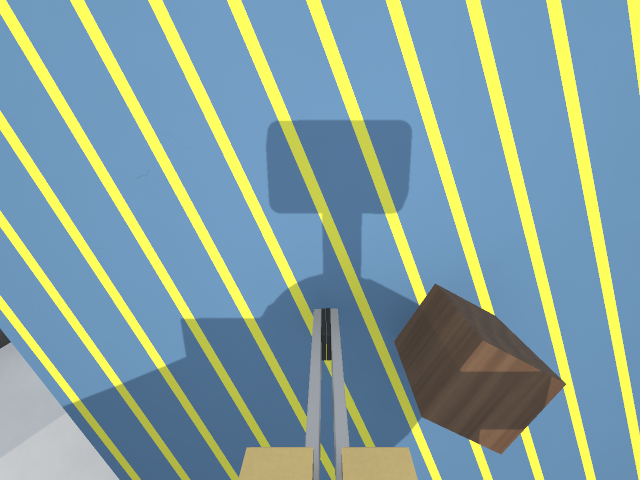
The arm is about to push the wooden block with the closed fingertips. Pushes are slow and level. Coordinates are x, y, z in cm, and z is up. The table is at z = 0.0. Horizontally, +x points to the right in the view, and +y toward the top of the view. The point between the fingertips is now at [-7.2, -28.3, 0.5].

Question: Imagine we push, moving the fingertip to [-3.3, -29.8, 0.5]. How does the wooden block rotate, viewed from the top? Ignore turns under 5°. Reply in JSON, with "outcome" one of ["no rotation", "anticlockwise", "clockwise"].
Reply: {"outcome": "anticlockwise"}

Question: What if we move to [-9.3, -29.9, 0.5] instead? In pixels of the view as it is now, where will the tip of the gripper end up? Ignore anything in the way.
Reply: [276, 353]

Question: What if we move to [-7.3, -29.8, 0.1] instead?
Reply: [324, 346]

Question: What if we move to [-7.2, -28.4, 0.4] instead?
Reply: [325, 321]
